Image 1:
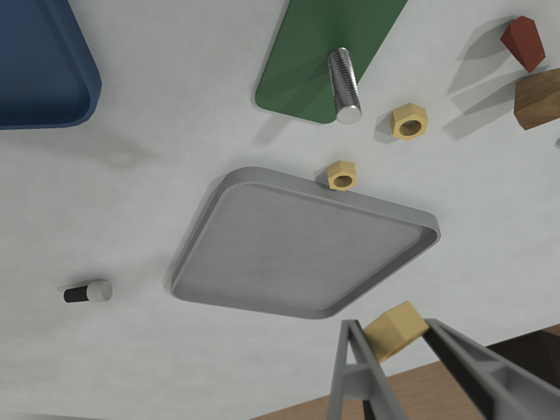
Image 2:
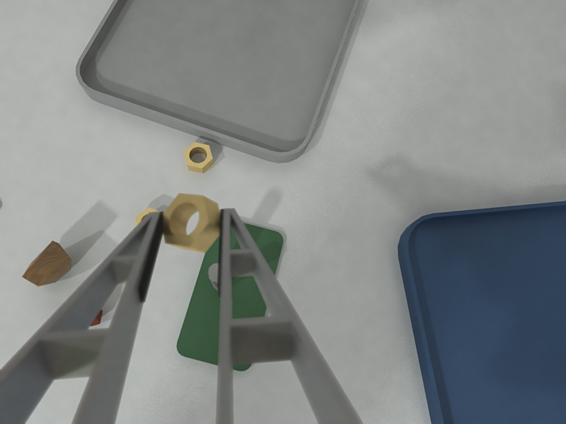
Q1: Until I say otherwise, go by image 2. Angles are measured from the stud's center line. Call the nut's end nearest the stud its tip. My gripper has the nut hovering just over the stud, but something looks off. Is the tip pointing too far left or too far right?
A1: Too far right.

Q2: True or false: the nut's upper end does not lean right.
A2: true

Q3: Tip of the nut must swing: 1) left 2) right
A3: 1
